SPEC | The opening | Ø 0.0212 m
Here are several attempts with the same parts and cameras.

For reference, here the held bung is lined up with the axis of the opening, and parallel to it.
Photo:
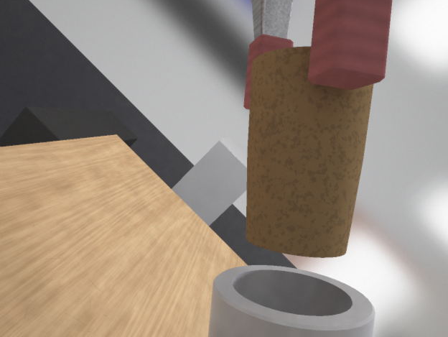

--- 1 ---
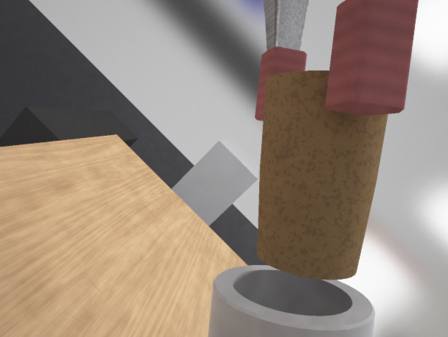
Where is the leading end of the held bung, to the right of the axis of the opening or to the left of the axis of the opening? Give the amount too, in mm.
Right, 2.1 mm
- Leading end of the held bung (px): (305, 260)
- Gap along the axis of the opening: 5.2 mm

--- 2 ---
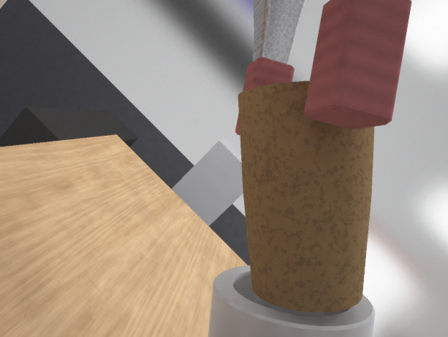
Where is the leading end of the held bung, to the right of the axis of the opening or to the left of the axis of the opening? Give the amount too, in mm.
Right, 2.5 mm
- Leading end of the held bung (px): (305, 287)
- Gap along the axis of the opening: 2.3 mm

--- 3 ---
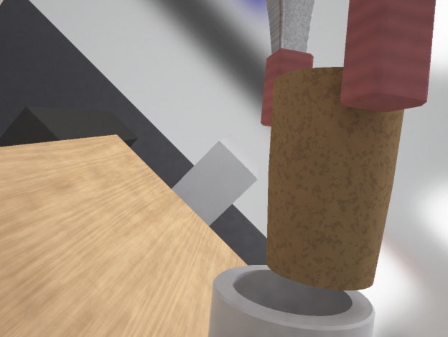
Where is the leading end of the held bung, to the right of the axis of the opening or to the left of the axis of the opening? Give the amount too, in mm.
Right, 4.4 mm
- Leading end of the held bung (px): (317, 270)
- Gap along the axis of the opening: 4.7 mm

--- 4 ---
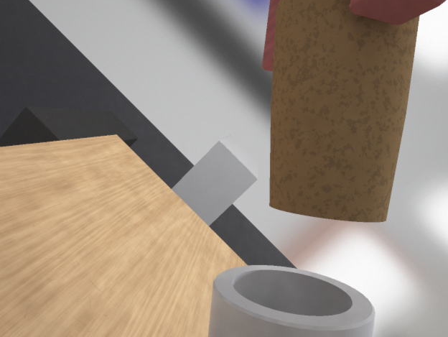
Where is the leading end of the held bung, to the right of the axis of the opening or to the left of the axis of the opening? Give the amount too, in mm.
Right, 4.4 mm
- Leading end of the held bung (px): (324, 211)
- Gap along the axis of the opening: 15.4 mm

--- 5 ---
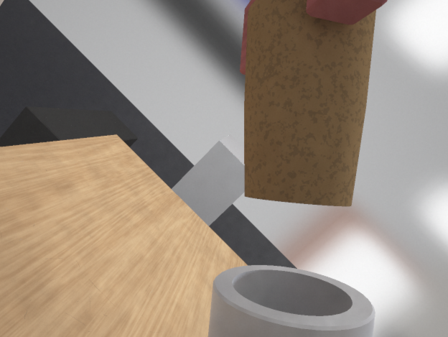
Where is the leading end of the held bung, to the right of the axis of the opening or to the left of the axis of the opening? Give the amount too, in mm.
Left, 0.4 mm
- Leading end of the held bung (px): (296, 200)
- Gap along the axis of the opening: 16.4 mm

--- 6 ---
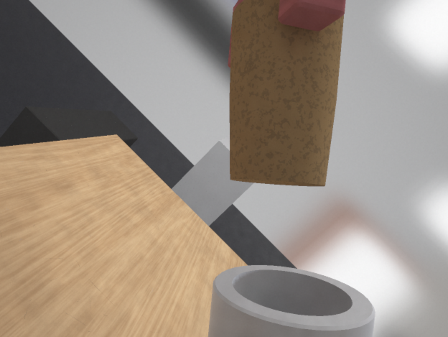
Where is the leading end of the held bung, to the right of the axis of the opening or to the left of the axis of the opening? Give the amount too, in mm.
Left, 4.3 mm
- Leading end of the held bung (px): (276, 182)
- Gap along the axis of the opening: 18.8 mm

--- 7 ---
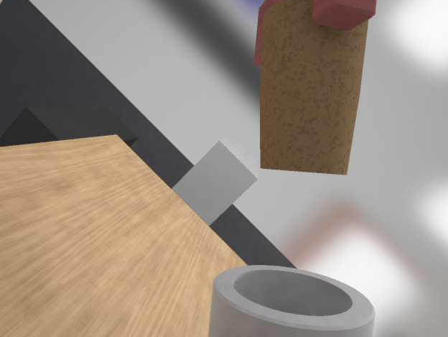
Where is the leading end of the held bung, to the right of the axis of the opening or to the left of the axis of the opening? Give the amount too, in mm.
Right, 0.2 mm
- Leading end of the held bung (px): (302, 171)
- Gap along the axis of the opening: 21.4 mm
